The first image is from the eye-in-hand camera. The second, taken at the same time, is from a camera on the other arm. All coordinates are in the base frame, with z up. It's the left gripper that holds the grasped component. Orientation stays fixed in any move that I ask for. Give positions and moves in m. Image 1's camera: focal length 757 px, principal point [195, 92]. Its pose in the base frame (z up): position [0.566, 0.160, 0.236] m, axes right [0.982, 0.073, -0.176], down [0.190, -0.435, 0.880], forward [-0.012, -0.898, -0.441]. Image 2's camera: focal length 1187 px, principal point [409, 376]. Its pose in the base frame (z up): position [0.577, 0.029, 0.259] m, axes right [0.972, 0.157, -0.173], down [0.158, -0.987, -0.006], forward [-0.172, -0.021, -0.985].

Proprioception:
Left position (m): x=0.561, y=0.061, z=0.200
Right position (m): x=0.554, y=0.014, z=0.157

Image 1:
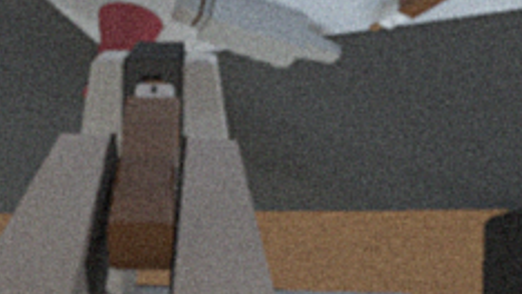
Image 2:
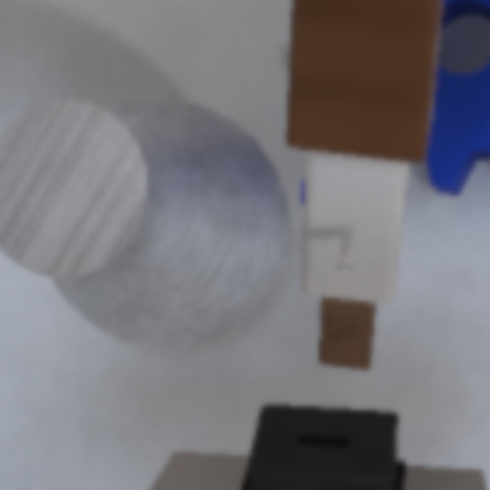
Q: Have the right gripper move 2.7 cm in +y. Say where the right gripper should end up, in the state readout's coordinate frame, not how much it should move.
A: x=0.554, y=0.041, z=0.157
